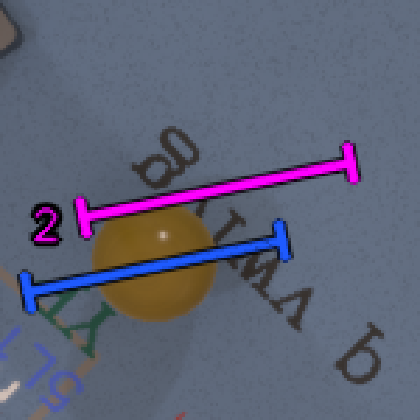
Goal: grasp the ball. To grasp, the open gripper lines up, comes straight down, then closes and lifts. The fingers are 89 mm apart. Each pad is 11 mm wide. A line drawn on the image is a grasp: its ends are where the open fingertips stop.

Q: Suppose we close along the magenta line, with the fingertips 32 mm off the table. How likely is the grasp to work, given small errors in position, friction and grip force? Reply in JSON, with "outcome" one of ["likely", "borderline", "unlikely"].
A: {"outcome": "unlikely"}
